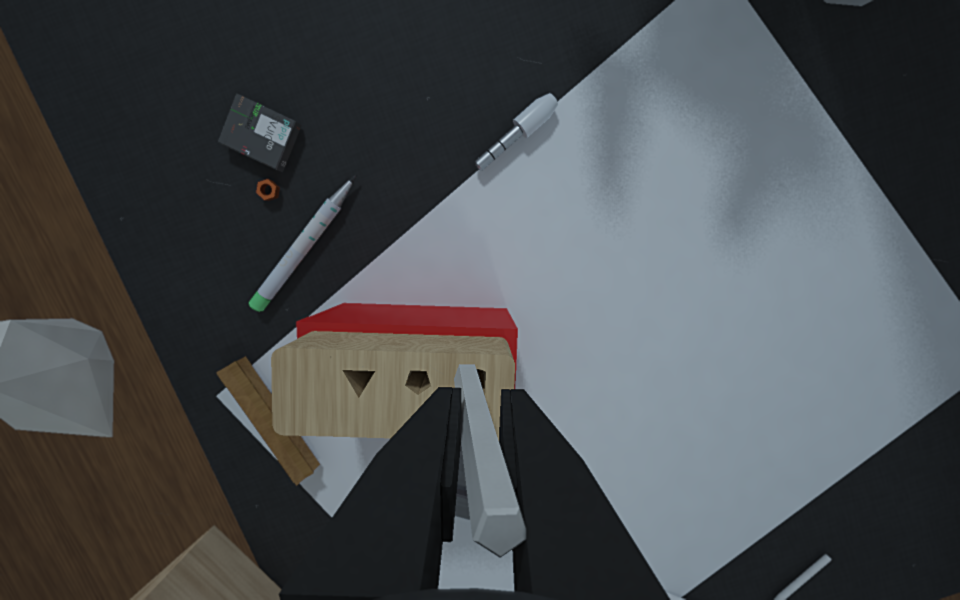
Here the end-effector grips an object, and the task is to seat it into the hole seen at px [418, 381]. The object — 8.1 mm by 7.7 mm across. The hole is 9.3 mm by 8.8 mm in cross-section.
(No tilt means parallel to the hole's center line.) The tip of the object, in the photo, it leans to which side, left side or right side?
left
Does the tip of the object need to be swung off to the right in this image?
Yes.
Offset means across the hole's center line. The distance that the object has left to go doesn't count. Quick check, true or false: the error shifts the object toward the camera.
True
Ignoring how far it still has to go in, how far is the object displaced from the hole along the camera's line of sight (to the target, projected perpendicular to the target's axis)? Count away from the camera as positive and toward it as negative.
-10.4 mm
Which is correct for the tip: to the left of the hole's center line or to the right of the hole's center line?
Right
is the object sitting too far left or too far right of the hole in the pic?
too far right
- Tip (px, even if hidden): (466, 374)
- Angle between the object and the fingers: 17.7°
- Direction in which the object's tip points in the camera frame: [-0.10, -0.12, 0.99]
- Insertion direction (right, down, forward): [-0.01, -0.12, 0.99]
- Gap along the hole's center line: 11.9 mm
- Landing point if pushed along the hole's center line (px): (467, 364)
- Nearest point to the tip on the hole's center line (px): (413, 392)
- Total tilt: 4.9°
